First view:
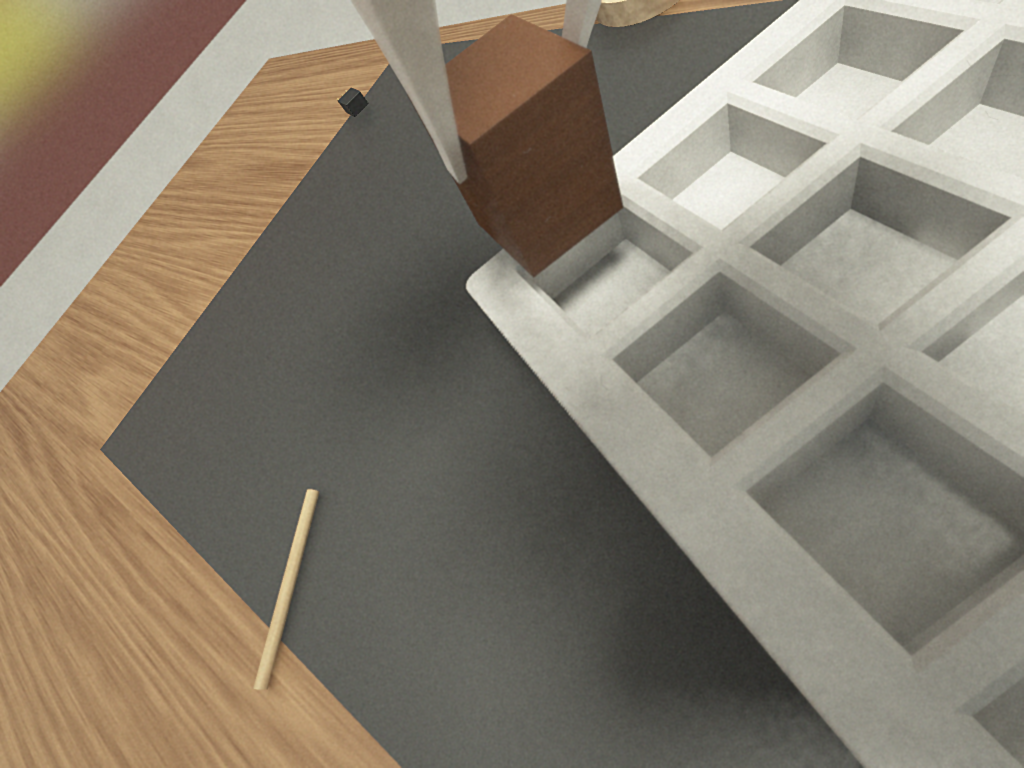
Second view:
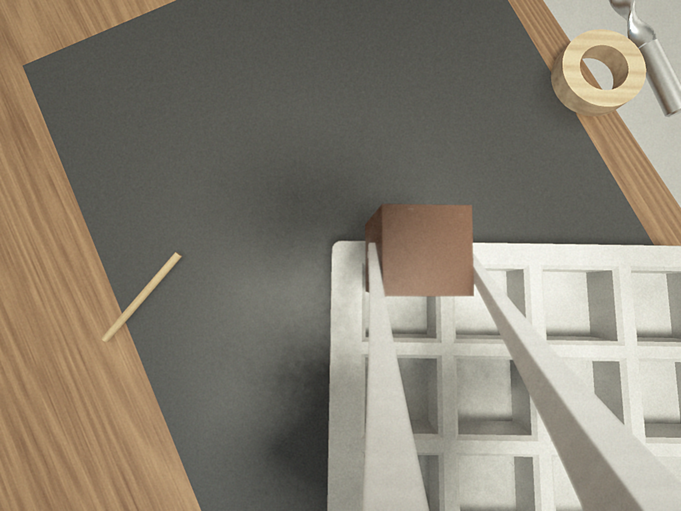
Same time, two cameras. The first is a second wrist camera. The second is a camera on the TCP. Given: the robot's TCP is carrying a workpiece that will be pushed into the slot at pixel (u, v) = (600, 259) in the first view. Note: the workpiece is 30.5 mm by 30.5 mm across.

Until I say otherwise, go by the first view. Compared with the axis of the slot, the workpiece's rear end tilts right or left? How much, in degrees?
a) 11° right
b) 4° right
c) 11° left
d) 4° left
b
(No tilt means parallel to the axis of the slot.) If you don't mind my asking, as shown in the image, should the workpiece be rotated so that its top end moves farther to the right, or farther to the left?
Its top end should move 4° farther to the left.
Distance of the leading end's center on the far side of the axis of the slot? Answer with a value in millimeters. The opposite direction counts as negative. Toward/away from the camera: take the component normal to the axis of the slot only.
18.3
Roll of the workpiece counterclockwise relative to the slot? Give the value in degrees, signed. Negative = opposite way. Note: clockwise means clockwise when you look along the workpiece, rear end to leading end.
1
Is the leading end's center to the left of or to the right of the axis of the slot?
left
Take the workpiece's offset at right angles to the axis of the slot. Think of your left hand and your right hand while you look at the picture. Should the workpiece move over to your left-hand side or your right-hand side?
It should move over to the right-hand side.
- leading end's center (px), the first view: [546, 216]
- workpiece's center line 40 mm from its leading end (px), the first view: [495, 83]
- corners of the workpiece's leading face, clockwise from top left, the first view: [478, 224], [558, 162], [623, 207], [533, 278]
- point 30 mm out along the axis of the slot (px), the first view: [564, 172]
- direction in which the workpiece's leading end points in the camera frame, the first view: [0.33, 0.45, 0.83]
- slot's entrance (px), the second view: [401, 302]
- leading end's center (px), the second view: [398, 257]
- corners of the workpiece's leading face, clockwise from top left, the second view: [365, 224], [431, 225], [432, 291], [365, 291]
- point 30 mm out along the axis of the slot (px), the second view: [415, 303]
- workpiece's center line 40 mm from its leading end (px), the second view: [426, 250]
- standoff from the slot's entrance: 5.8 mm
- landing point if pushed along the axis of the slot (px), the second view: [396, 259]
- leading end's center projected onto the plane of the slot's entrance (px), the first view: [553, 230]
